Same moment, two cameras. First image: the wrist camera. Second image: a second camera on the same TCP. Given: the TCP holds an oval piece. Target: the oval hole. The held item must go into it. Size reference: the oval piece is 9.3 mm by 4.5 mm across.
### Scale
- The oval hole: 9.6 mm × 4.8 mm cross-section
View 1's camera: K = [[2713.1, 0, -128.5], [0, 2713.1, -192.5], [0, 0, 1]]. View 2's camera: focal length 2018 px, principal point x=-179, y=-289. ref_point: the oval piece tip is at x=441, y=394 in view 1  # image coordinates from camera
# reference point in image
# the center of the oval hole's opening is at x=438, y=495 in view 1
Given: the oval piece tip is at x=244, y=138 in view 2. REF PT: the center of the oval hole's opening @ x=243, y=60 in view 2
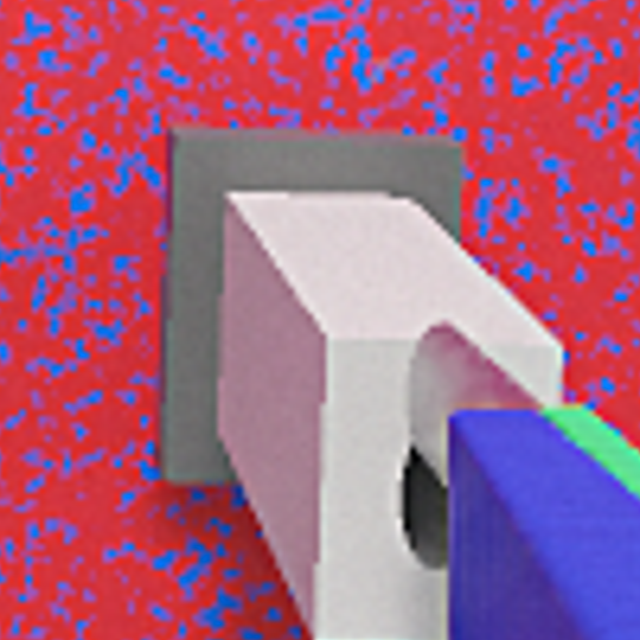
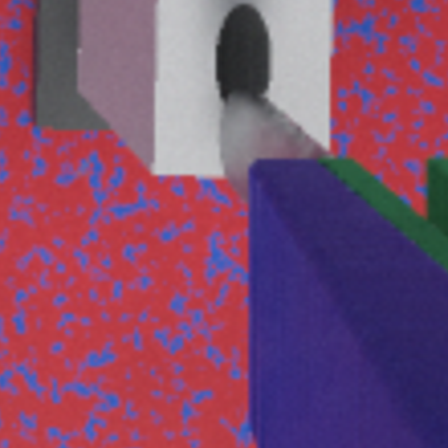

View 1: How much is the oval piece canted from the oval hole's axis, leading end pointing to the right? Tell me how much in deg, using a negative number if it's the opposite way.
0

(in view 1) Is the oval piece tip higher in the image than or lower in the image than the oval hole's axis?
Higher

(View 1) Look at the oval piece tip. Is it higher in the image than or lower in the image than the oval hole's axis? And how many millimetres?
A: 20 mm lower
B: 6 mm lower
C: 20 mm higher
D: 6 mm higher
D
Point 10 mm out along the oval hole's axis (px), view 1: x=473, y=545
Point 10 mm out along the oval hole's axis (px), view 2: x=270, y=77
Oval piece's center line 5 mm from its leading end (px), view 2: x=257, y=151
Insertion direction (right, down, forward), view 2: [0.00, 0.04, 1.00]
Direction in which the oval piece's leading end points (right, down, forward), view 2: [0.00, 0.00, 1.00]
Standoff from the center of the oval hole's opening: 0 mm
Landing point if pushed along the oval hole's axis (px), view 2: x=243, y=138
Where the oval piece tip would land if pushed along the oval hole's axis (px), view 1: x=439, y=393

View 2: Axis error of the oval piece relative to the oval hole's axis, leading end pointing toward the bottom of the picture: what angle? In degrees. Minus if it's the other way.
-2

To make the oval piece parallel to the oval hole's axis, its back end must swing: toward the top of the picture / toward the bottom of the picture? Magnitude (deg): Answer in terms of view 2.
2° up
